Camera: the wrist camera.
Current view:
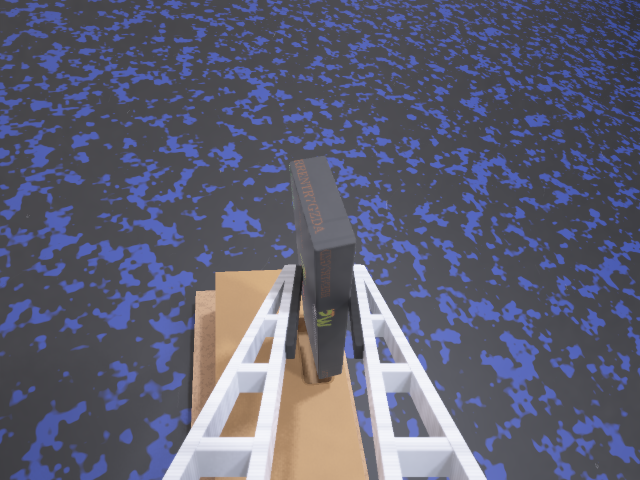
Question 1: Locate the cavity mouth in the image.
[314, 347]
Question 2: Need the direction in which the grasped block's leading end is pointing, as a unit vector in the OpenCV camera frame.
[0.00, 0.58, 0.82]
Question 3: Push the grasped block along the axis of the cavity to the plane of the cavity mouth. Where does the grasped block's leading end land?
[317, 354]
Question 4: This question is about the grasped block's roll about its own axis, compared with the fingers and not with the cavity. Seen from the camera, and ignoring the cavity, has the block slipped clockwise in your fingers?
No
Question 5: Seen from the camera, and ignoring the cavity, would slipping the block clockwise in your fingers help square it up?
Yes
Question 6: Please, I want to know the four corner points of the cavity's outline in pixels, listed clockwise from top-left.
[296, 316], [322, 315], [333, 380], [304, 383]
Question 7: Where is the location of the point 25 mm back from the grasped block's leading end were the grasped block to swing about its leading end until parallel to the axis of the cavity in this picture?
[333, 315]
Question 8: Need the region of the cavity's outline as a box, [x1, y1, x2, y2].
[296, 315, 333, 383]
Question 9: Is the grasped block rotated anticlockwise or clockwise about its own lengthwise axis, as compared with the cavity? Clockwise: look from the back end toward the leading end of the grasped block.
anticlockwise
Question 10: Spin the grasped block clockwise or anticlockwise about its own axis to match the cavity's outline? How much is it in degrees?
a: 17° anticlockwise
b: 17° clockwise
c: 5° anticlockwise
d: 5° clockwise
d
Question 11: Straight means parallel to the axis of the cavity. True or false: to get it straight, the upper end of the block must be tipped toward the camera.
False
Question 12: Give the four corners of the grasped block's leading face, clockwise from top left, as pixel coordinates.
[303, 316], [325, 311], [342, 373], [318, 379]
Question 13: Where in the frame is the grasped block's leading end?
[322, 343]
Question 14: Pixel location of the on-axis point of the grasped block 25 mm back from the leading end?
[321, 317]
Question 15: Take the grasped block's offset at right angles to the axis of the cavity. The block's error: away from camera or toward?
Toward the camera.
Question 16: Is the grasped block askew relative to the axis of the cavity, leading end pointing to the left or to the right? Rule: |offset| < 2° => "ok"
right
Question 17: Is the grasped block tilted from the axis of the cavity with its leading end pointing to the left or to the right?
right
